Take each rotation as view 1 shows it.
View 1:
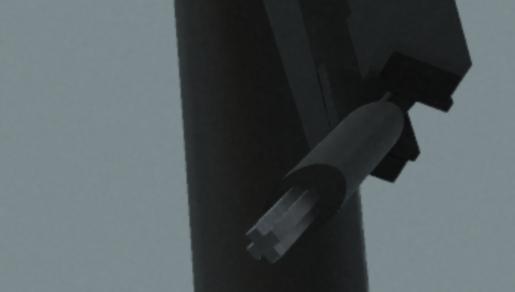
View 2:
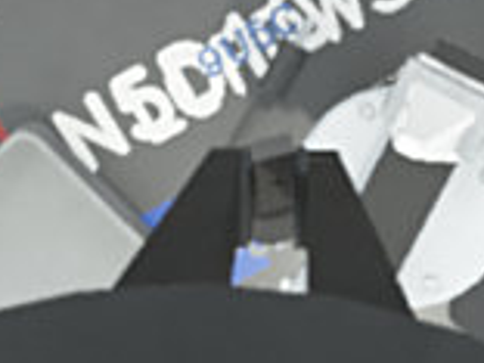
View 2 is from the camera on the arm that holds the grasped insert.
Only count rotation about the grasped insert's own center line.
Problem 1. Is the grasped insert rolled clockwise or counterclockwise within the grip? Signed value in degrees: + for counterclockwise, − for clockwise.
-17
